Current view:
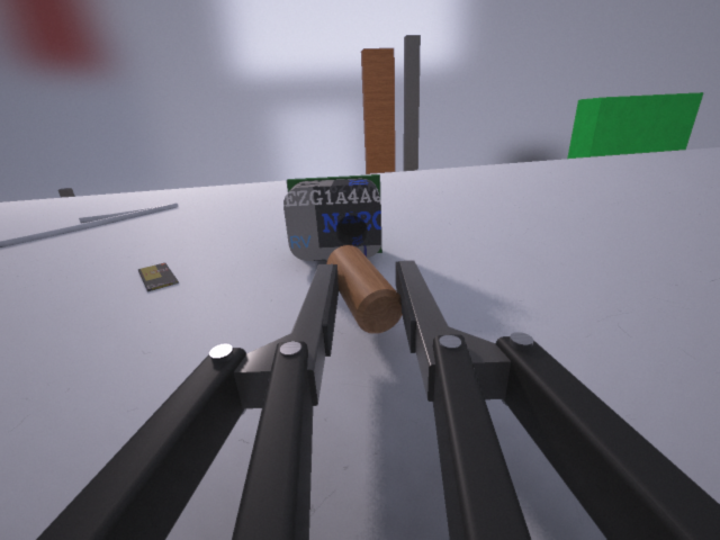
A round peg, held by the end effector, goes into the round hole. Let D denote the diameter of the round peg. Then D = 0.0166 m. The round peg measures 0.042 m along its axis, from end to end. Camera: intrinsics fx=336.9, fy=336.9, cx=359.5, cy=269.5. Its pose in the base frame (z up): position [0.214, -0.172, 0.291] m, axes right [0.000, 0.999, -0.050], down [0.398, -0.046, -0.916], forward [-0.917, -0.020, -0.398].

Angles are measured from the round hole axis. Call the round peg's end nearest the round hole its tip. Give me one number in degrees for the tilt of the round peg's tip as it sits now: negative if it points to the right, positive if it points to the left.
+19°
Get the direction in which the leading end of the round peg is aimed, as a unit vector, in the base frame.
[-0.95, -0.32, 0.05]
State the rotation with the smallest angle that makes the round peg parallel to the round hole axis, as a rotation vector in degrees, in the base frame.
[0, -3, -19]
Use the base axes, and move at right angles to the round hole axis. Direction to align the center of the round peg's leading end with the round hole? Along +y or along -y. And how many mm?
+y, 2.0 mm
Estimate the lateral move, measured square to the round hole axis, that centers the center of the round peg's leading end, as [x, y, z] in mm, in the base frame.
[0.0, 2.0, 0.7]
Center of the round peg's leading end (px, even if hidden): [344, 262]
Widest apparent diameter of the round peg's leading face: 31 px
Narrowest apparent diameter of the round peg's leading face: 27 px
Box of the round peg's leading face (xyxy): [329, 247, 359, 276]
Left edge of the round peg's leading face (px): [329, 262]
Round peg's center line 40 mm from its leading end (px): [379, 310]
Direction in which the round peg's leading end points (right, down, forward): [-0.32, -0.41, 0.85]
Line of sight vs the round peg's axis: 29 deg
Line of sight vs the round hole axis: 17 deg
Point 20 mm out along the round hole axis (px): [350, 243]
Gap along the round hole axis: 43.0 mm
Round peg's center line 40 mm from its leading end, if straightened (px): [339, 310]
